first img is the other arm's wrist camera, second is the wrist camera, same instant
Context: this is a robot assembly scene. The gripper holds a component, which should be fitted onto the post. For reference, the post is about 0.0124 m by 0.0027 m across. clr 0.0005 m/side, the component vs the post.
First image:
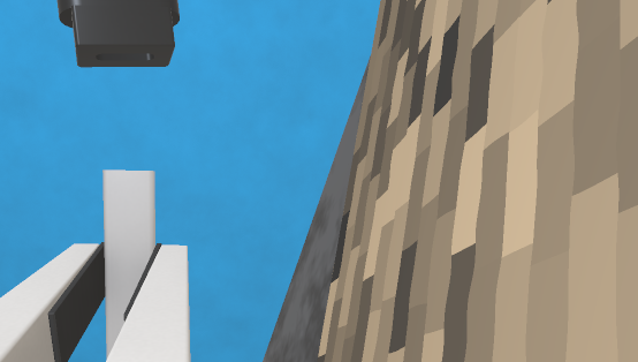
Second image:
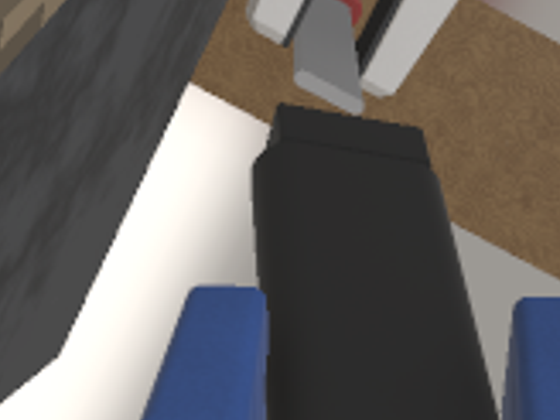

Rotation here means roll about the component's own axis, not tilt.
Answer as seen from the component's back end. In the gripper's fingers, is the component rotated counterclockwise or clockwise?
Clockwise
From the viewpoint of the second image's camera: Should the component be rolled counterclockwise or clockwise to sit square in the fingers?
Counterclockwise
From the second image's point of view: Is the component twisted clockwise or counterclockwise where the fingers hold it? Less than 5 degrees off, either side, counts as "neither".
Clockwise
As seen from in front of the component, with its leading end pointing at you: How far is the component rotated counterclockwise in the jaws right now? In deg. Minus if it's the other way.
14
